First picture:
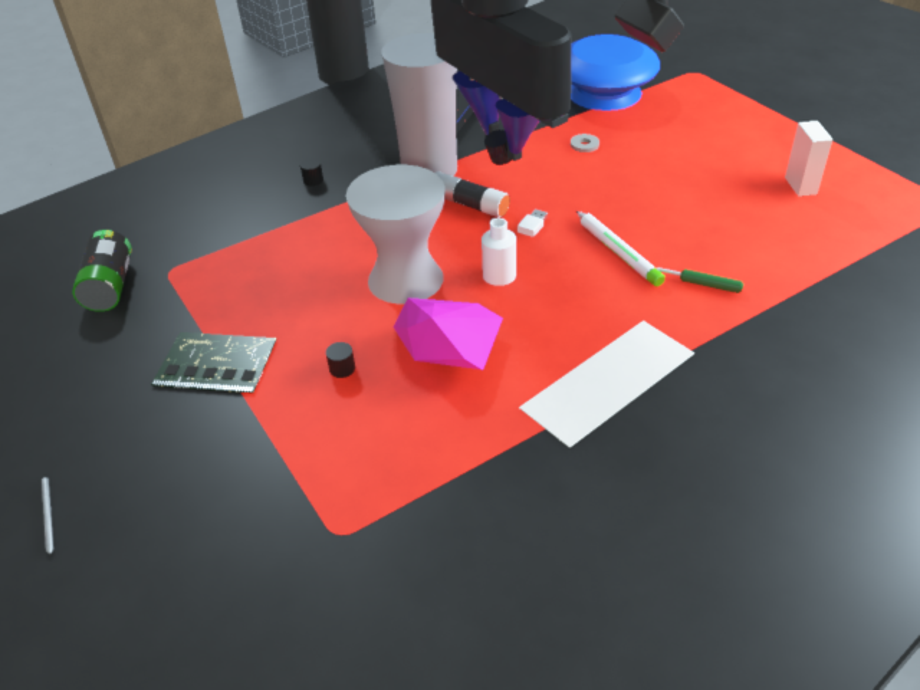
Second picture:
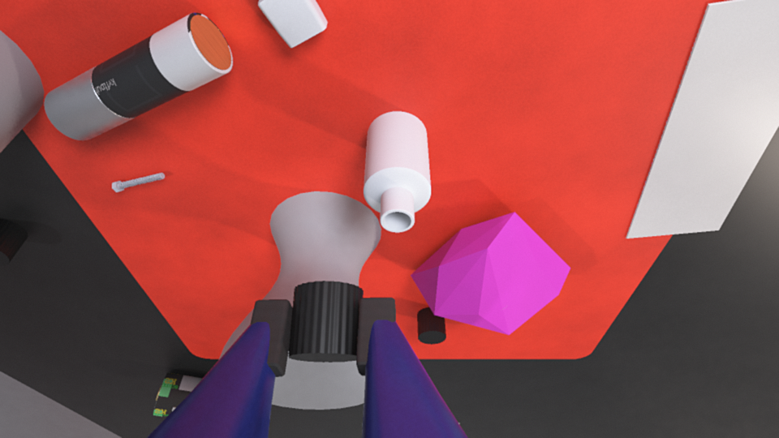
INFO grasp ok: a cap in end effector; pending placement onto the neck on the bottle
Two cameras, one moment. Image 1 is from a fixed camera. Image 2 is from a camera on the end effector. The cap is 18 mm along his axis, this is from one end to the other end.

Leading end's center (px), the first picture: (502, 156)
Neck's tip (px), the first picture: (498, 222)
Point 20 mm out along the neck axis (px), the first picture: (497, 200)
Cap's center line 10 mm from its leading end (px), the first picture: (499, 146)
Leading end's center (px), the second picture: (329, 290)
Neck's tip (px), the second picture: (397, 221)
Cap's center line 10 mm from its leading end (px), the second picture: (327, 328)
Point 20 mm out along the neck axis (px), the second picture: (397, 266)
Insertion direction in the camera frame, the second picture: [0.01, -0.74, 0.68]
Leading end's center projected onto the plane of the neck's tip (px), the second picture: (341, 186)
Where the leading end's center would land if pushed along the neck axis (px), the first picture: (503, 203)
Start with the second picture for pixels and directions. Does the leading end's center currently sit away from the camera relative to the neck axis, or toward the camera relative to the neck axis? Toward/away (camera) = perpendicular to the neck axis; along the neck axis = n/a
Toward
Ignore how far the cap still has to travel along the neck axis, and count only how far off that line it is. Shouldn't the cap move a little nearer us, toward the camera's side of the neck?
No
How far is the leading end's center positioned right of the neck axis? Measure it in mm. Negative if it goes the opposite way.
-20
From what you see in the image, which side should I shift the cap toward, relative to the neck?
The right
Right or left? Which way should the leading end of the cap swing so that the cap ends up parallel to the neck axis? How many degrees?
2° right
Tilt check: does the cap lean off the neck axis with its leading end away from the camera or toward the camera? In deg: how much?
18° toward
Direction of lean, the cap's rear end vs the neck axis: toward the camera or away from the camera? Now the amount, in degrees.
18° away
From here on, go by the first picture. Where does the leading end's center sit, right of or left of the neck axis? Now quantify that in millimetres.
4 mm right
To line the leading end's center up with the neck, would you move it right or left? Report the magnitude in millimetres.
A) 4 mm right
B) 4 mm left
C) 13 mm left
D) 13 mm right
B
